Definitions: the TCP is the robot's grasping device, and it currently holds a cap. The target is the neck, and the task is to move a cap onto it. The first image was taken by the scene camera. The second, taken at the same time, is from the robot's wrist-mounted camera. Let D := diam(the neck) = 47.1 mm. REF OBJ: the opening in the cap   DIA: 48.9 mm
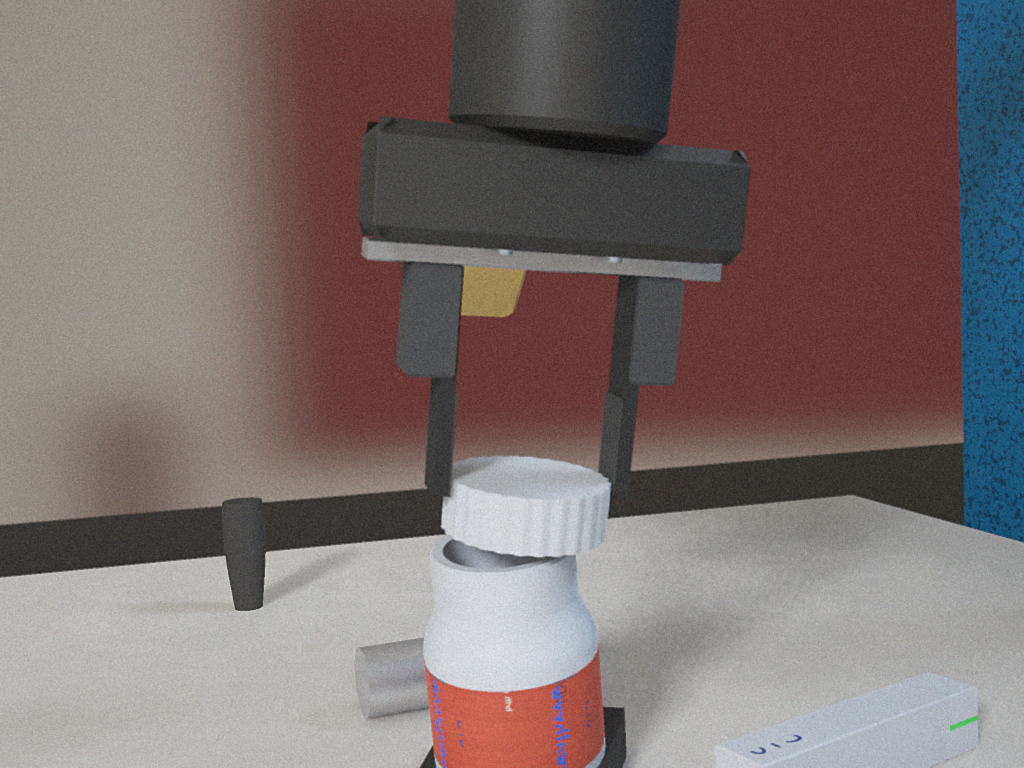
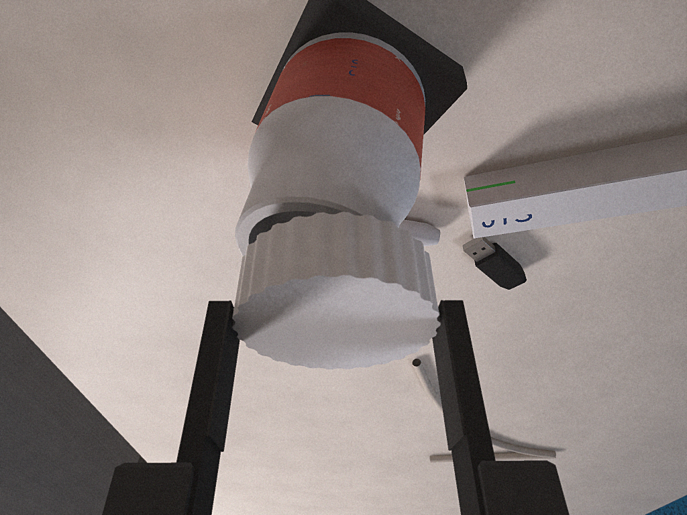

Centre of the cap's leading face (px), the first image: (523, 529)
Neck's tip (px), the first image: (501, 545)
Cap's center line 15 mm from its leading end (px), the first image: (527, 484)
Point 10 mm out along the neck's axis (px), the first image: (499, 515)
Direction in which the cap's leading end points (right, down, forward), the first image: [-0.08, 0.98, 0.17]
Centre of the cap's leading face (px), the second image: (336, 274)
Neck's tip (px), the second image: (313, 256)
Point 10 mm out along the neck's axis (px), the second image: (306, 285)
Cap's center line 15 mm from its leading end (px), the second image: (336, 322)
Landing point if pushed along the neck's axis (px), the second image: (339, 261)
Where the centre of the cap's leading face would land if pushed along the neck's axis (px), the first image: (524, 542)

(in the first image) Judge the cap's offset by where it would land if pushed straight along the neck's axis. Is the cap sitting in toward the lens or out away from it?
out

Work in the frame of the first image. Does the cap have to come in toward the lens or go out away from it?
in

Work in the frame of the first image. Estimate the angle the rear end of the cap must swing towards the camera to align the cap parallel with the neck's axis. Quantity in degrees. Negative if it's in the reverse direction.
2

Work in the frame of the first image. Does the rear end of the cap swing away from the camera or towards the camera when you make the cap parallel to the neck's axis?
Towards

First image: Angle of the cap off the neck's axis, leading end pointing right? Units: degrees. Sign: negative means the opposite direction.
-9

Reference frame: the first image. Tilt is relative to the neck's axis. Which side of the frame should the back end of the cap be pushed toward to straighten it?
Left
